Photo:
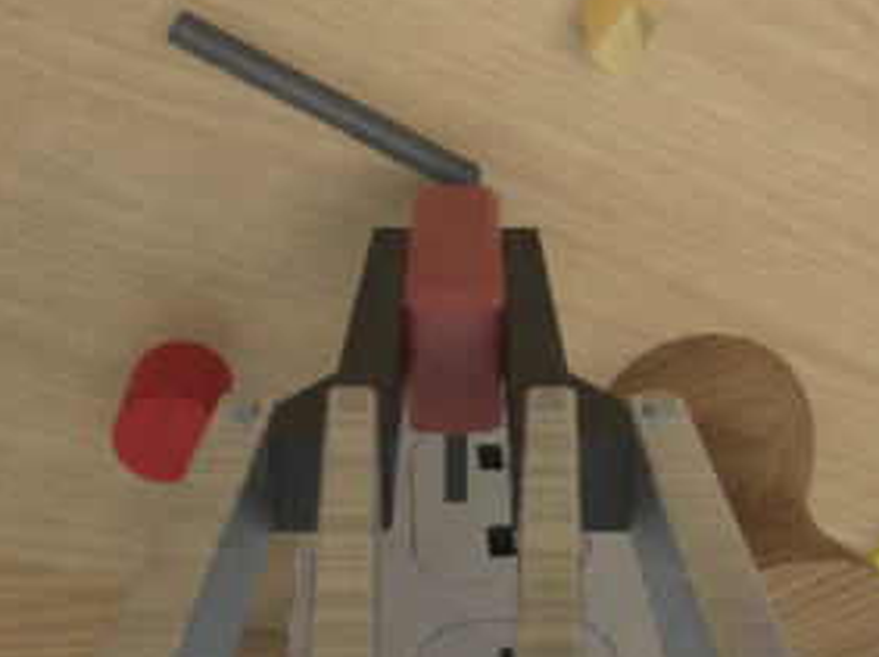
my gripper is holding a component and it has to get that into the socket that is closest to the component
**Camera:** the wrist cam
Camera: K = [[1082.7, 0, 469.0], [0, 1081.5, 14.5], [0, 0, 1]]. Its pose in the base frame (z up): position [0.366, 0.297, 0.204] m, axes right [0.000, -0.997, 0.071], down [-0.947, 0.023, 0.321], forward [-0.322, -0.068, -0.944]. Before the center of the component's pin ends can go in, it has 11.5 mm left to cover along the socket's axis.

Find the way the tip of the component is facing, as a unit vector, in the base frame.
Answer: [-1.00, 0.00, 0.00]

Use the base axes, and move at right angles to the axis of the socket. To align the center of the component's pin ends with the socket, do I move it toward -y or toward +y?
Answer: -y

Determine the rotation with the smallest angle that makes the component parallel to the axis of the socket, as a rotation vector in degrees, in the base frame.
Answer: [0, 0, 0]

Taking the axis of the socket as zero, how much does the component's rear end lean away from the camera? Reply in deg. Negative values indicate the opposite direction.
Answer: 0

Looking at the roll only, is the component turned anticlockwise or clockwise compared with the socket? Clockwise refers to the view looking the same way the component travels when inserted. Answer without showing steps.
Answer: clockwise

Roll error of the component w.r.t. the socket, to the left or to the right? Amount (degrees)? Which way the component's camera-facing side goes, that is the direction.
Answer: left, 4°

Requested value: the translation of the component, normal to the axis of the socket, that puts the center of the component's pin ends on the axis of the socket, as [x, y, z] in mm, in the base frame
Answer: [0.0, -7.6, 0.1]

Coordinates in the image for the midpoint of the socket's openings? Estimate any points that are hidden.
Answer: (495, 496)

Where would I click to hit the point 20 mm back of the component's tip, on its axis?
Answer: (456, 361)

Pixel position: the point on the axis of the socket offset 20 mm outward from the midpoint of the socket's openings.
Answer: (496, 411)

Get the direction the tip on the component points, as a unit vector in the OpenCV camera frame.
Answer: [0.00, 0.95, 0.32]

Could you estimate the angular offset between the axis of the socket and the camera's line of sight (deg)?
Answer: 47°

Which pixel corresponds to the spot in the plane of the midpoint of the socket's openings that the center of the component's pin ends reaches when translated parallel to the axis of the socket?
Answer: (456, 498)
